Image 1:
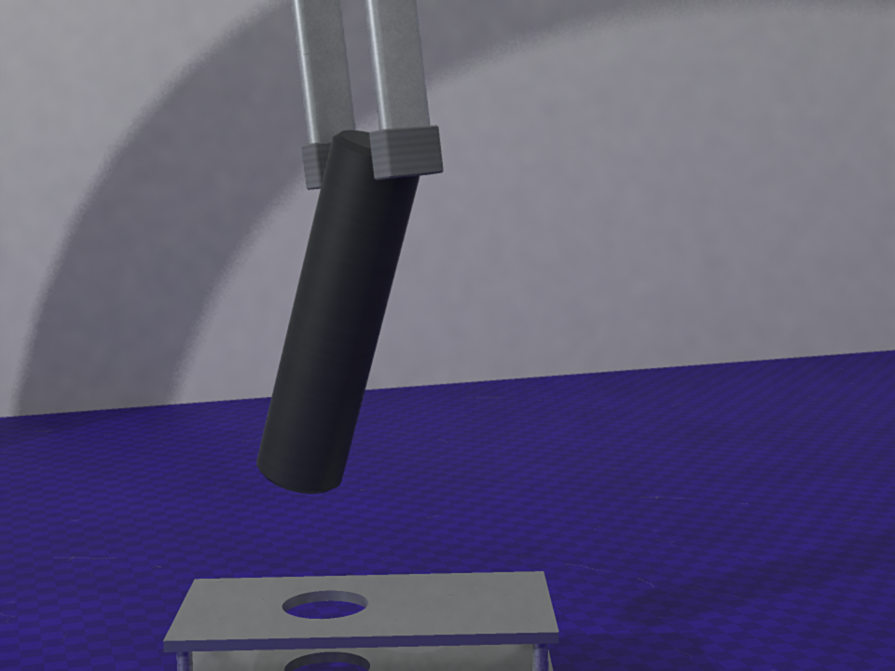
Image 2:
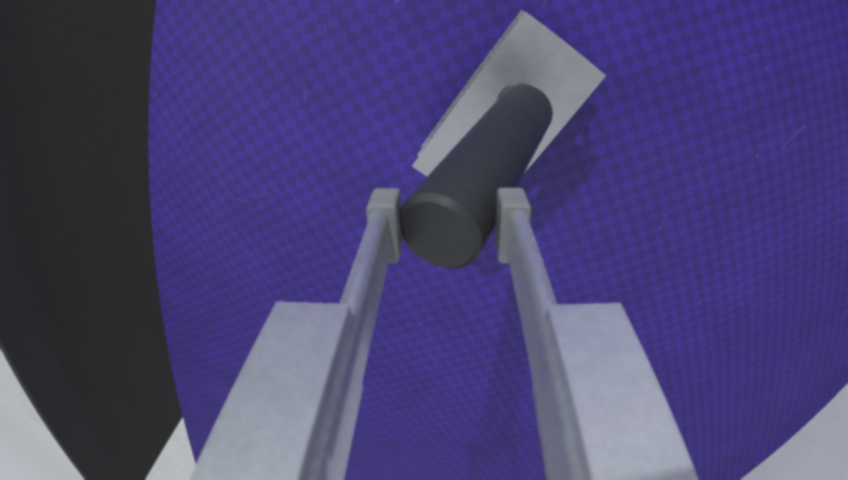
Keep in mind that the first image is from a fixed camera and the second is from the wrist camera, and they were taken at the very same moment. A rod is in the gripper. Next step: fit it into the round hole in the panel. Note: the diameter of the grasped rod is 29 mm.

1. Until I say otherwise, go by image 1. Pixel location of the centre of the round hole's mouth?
(325, 604)

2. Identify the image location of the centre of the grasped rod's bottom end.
(298, 475)

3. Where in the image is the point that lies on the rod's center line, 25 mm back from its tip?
(314, 407)

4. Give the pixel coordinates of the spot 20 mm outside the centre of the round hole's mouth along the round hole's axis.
(323, 547)

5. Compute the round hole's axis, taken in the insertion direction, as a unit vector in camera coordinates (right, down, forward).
[0.02, 0.99, 0.15]

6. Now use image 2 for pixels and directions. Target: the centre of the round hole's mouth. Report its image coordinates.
(519, 104)

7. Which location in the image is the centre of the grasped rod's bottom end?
(526, 109)

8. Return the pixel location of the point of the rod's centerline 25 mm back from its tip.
(513, 127)

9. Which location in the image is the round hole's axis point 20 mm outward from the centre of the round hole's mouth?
(521, 112)

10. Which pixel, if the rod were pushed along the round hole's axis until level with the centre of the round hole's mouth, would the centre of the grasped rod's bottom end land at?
(521, 91)

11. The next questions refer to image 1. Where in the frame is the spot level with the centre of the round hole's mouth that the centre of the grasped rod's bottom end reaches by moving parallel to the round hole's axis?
(302, 608)

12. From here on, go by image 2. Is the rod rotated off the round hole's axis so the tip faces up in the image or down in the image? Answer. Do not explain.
Up

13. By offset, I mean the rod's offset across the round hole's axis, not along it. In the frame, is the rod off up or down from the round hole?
up

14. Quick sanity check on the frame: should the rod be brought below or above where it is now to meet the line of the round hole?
Below

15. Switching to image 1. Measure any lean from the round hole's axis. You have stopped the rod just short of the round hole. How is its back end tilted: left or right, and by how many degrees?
Right, 14°

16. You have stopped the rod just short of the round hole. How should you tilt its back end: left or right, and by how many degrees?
Left, 14°
